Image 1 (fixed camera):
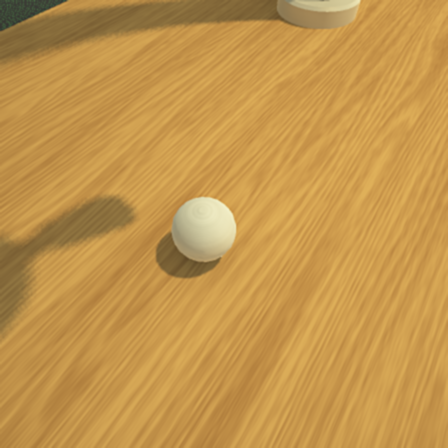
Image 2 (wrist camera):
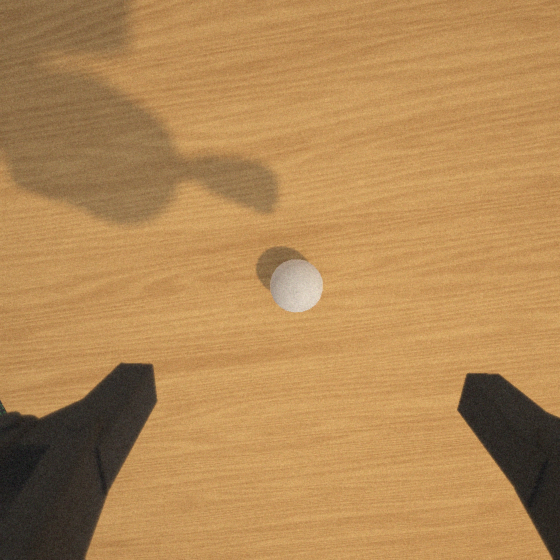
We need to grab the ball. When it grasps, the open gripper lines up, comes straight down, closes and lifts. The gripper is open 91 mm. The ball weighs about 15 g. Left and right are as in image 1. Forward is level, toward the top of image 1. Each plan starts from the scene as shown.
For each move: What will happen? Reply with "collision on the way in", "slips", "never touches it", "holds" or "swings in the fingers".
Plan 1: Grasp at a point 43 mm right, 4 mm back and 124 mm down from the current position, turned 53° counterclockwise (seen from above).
never touches it
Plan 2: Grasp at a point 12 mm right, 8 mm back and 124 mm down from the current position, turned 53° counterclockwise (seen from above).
holds
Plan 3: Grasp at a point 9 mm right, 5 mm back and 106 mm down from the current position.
never touches it
